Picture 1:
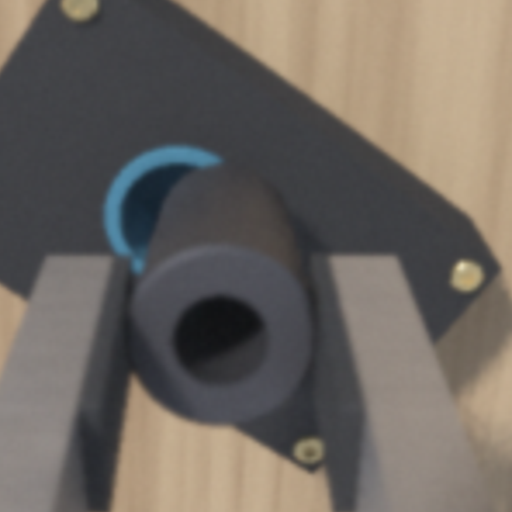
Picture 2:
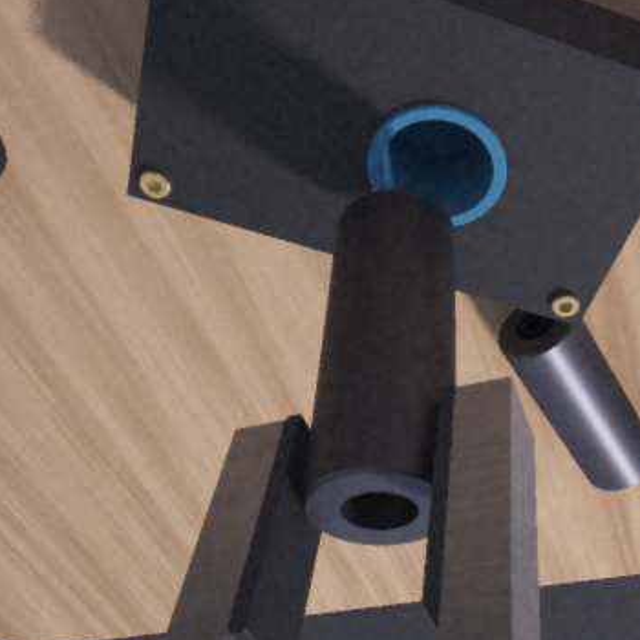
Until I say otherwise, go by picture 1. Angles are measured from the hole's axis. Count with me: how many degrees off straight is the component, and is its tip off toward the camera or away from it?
9 degrees, away from the camera.

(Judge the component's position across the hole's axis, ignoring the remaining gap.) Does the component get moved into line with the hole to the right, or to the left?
left

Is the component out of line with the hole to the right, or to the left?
right

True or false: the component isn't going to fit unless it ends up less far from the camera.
False
